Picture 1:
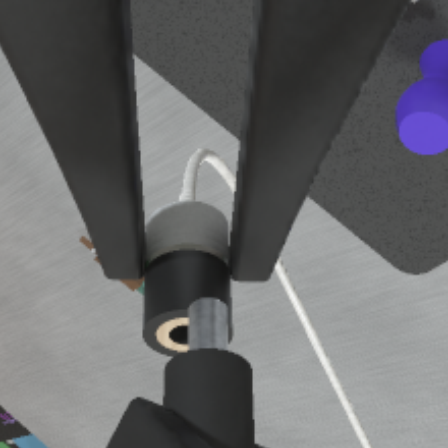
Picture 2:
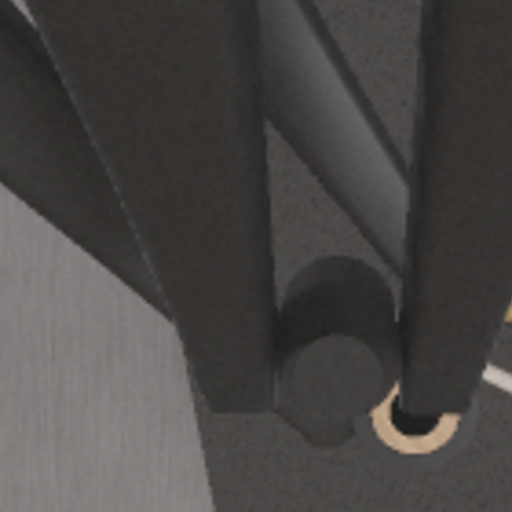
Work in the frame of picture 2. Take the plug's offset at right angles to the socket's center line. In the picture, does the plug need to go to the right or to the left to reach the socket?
It needs to go to the right.
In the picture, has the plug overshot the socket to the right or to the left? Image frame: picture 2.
It has overshot to the left.
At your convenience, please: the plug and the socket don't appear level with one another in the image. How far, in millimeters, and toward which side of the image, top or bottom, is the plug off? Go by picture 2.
Toward the top, 15.9 mm
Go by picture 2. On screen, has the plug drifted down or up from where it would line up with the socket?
Up
